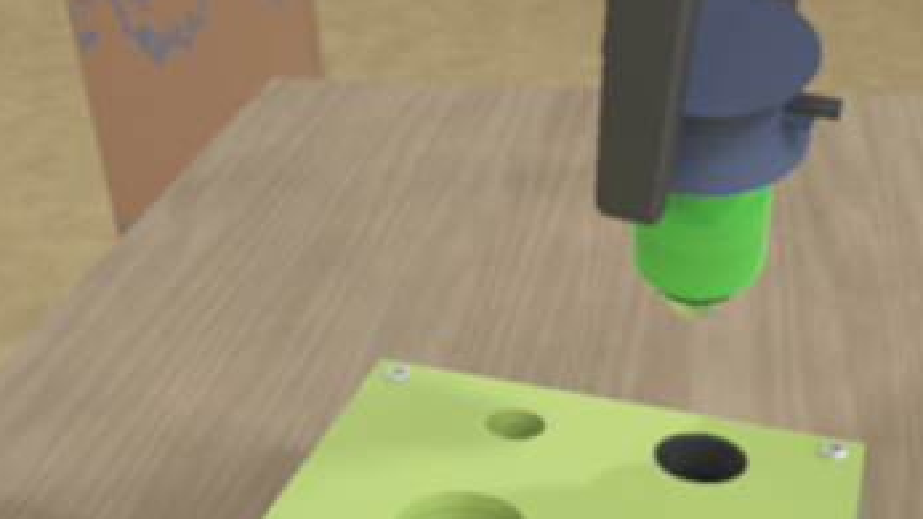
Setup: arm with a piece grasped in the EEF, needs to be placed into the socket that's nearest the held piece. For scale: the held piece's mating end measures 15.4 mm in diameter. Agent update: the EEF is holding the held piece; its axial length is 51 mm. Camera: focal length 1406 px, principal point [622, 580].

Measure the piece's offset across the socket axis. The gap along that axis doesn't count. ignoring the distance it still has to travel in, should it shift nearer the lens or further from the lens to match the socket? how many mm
nearer the lens, 3.6 mm
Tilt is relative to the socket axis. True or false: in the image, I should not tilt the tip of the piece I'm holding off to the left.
False
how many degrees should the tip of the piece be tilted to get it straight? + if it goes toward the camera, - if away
+18°
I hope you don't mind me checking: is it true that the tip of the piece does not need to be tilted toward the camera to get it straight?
No
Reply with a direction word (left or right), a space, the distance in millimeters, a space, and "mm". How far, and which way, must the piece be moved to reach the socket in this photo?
right 4.5 mm
